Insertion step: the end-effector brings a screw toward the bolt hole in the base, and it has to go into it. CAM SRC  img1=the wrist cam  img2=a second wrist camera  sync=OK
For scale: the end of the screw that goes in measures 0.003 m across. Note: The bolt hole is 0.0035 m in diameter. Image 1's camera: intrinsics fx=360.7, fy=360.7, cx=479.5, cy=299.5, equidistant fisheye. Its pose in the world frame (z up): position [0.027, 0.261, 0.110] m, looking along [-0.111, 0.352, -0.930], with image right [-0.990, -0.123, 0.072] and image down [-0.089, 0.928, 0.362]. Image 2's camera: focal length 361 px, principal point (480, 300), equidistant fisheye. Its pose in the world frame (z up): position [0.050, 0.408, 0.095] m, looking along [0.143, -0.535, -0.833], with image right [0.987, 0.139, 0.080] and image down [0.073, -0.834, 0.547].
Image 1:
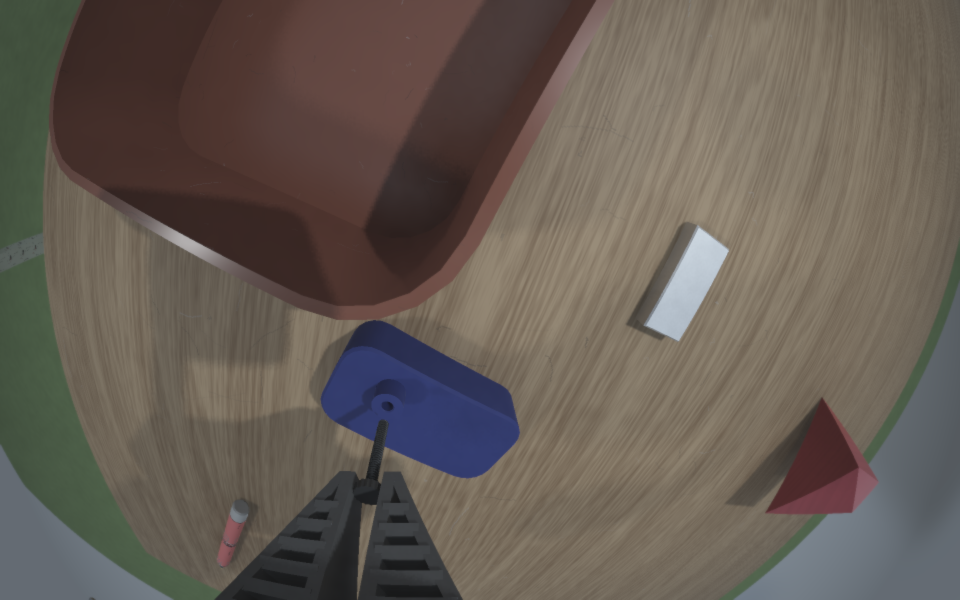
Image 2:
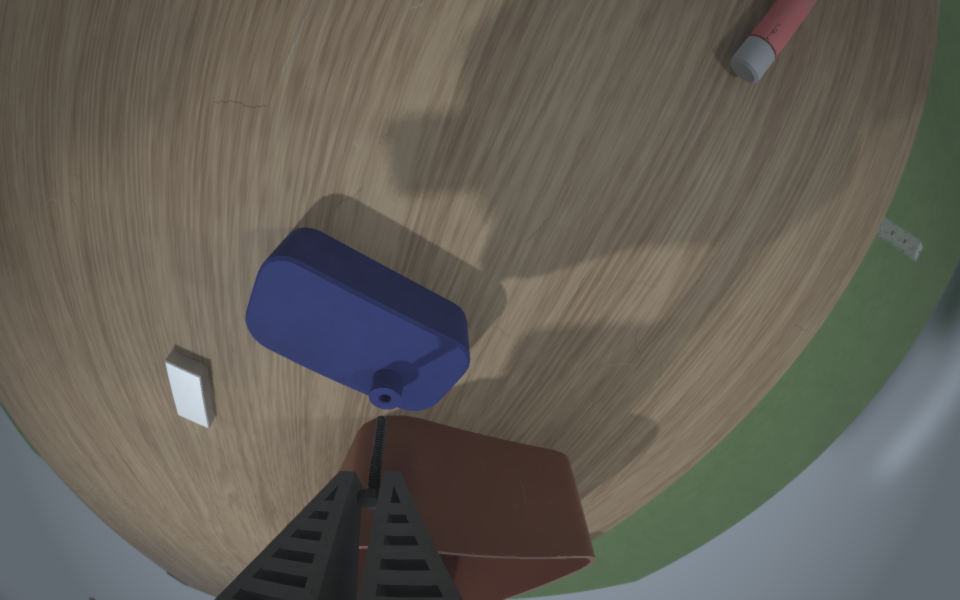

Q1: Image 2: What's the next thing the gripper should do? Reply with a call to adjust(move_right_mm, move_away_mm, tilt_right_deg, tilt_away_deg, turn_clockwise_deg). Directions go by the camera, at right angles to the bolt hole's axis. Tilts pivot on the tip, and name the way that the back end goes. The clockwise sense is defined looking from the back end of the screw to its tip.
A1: adjust(0.0, 0.1, 0, 0, 0)

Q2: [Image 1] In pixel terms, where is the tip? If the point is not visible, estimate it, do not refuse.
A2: (383, 423)

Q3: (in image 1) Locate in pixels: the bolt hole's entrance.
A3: (387, 406)

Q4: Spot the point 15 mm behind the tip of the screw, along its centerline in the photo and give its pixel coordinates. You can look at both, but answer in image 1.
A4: (375, 462)

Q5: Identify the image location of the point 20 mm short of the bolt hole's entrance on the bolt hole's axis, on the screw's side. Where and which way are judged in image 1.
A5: (376, 455)

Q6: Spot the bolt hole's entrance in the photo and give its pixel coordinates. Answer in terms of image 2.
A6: (385, 399)

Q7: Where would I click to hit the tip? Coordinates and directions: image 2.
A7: (382, 418)

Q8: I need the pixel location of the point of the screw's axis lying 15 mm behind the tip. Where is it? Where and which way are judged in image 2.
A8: (376, 465)

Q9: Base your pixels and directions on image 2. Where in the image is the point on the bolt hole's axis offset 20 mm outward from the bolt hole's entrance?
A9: (377, 458)

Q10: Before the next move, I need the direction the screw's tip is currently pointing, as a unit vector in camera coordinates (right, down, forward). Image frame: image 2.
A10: [-0.08, -0.55, 0.83]

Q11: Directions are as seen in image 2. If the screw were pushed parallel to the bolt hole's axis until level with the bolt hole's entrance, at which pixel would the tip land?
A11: (385, 398)

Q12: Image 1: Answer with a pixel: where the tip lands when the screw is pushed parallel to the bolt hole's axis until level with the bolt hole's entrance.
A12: (387, 407)
